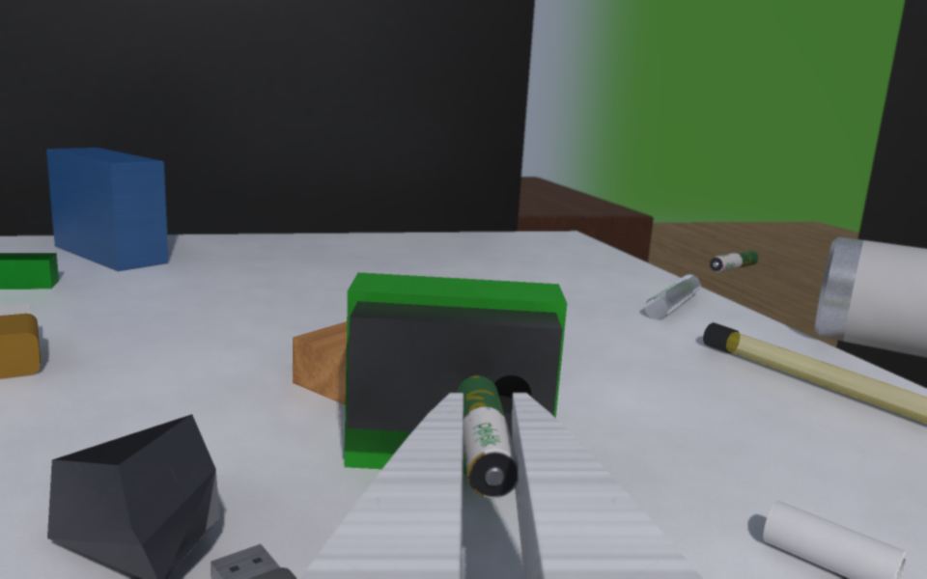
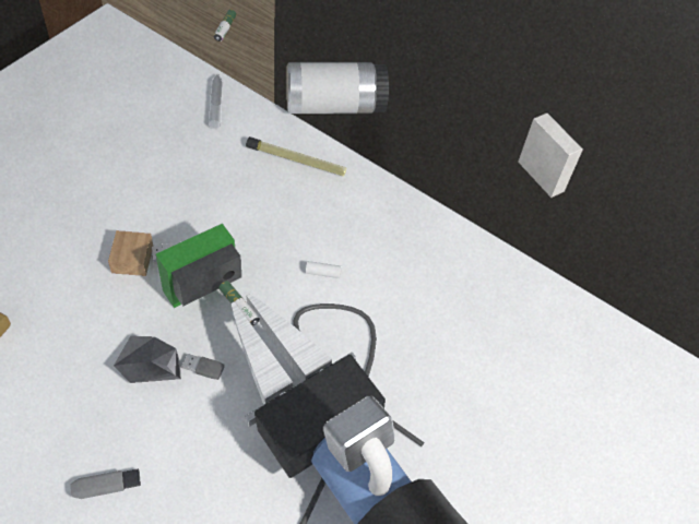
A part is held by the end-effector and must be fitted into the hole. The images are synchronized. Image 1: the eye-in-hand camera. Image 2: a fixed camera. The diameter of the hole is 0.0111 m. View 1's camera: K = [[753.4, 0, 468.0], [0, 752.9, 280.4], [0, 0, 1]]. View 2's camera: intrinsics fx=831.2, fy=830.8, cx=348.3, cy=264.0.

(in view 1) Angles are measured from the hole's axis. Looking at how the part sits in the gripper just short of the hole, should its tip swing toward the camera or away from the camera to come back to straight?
Its tip should swing 2.6° toward the camera.

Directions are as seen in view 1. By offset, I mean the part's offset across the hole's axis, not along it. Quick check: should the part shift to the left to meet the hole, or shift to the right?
It should shift to the right.

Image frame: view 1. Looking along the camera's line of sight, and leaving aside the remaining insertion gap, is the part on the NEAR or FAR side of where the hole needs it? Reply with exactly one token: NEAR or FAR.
NEAR

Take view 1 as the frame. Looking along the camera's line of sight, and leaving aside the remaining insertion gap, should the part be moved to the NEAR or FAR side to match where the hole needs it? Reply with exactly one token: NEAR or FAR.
FAR

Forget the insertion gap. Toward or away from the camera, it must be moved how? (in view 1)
Away from the camera

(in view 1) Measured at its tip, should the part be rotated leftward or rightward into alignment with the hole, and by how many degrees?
Rightward, 4.1°

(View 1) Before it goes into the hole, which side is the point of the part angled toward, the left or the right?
It's angled toward the left.
